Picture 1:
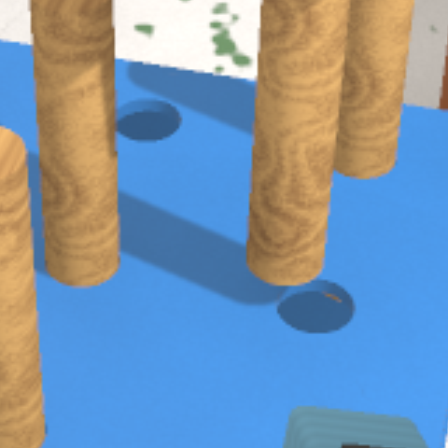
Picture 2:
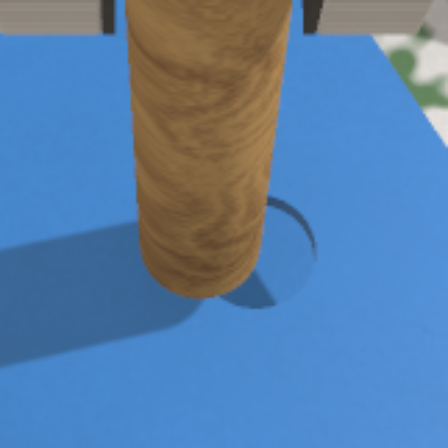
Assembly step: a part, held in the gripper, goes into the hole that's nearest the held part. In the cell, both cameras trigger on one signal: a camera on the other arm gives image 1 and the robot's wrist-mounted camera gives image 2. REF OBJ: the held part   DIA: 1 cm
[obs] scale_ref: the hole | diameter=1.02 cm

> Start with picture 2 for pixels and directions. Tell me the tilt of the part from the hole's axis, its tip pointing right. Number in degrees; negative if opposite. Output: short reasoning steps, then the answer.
Tip at [200, 241]
30 mm back along its center line: [205, 86]
If it were straight, that would be at [201, 89]
The difference has a component of 3.3 px right
At about 15.15 px/mm, that's 3.3 / 15.15 = 0.2 mm
Its top leans asin(0.2 / 30) = 0° that way
So: 0
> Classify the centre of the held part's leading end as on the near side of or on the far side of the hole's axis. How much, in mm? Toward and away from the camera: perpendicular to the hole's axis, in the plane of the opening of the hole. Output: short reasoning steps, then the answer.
Picture 2: tip at [200, 241], hole at [255, 251]
Picture 1: tip at [284, 259], hole at [315, 305]
Let g be the gap along the axis, d the offset away from picture 2's camera, and s the offset to the right in picture 2
s ≈ -4.7 mm
In picture 2 it looks 0.4 mm out along the axis: 0.33 g + 0.94 d + 0.04 s = 0.4
In picture 1 it looks 5.6 mm out along the axis: 0.72 g + 0.52 d - 0.47 s = 5.6
Solving: g = 5.7 mm, d = -1.4 mm
So: Near side, 1.4 mm
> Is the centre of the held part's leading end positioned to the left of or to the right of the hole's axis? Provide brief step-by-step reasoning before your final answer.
Tip at [200, 241], hole at [255, 251]
Gap along the axis ≈ 5.7 mm
Pushed straight in, it lands at [199, 263]
Its miss has a component of 55.1 px left
Scale that way ≈ 11.77 px/mm
Offset = 55.1 / 11.77 = 4.7 mm
So: Left
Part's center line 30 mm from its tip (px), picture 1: [299, 72]
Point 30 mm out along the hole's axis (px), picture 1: [330, 124]
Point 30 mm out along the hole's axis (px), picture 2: [270, 109]
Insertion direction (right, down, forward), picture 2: [0.03, 0.24, 0.97]
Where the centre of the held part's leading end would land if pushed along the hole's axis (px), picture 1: [282, 291]
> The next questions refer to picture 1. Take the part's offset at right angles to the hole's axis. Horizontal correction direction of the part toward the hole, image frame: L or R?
R
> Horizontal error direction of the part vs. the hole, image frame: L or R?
L
